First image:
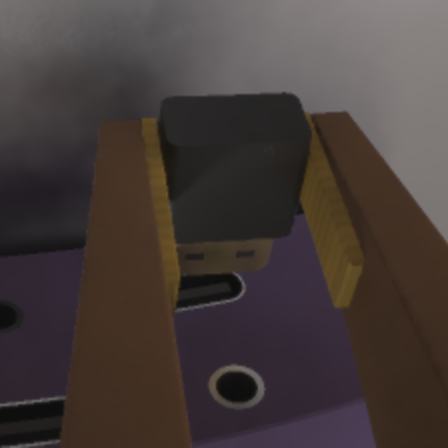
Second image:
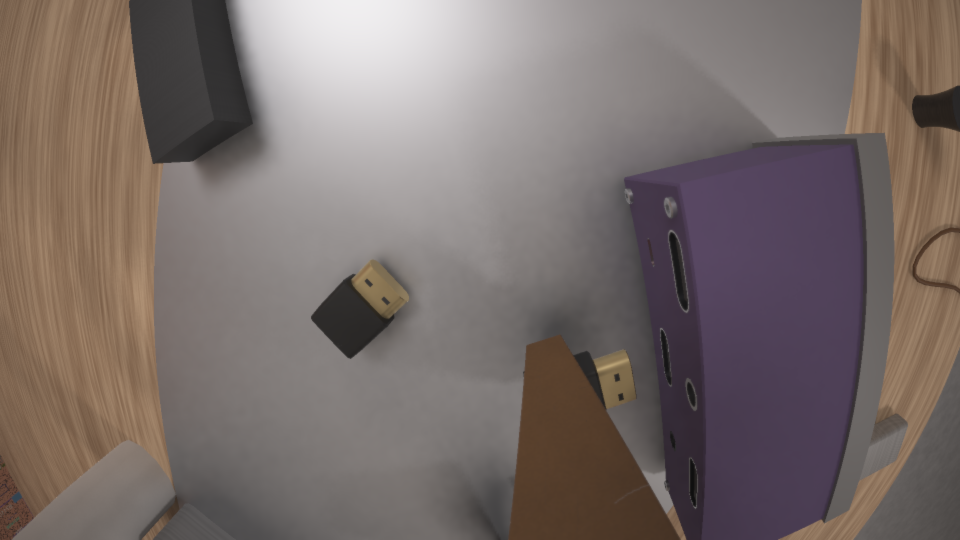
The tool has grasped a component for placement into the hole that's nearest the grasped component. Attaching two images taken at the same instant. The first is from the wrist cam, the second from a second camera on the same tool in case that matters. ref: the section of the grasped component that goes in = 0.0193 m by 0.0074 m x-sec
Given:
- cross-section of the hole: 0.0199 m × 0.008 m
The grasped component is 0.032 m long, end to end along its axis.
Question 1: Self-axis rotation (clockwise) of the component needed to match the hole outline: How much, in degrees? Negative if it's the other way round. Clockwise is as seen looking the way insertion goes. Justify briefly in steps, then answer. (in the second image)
Across its tip, its midline runs from (626, 351) to (634, 395)
Matched to the hole, that would run from (624, 348) to (636, 399)
So it's rolled about 12° clockwise
=> -12

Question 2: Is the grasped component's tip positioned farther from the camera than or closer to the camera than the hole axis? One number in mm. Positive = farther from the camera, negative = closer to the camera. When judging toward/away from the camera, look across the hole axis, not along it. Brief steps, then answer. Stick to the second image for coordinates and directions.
The second image: tip at (630, 374), hole at (666, 357)
The first image: tip at (213, 258), hole at (191, 290)
Let g be the gap along the axis, d the offset away from the second image's camera, and s the offset downward in the second image
s ≈ 2.2 mm
In the second image it looks 12.0 mm out along the axis: 0.97 g + 0.23 d = 12.0
In the first image it looks 2.5 mm across the axis (right is positive): -0.85 d - 0.52 s = 2.5
Solving: g = 13.4 mm, d = -4.3 mm
=> -4.3

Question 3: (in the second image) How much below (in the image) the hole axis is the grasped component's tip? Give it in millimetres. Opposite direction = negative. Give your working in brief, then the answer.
Tip at (630, 374), hole at (666, 357)
Gap along the axis ≈ 13.3 mm
Pushed straight in, it lands at (670, 363)
Its miss has a component of 6.9 px down in the image
Scale that way ≈ 3.12 px/mm
Offset = 6.9 / 3.12 = 2.2 mm
=> 2.2
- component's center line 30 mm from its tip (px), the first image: (234, 126)
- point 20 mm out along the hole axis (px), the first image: (208, 212)
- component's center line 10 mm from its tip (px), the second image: (600, 385)
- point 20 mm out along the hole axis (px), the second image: (607, 373)
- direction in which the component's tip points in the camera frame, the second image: [0.94, -0.31, -0.14]
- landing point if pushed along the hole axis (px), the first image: (201, 308)

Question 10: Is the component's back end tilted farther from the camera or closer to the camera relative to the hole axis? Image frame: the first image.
closer

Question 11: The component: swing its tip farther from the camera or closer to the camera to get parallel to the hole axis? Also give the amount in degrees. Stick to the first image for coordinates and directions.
closer, 4°
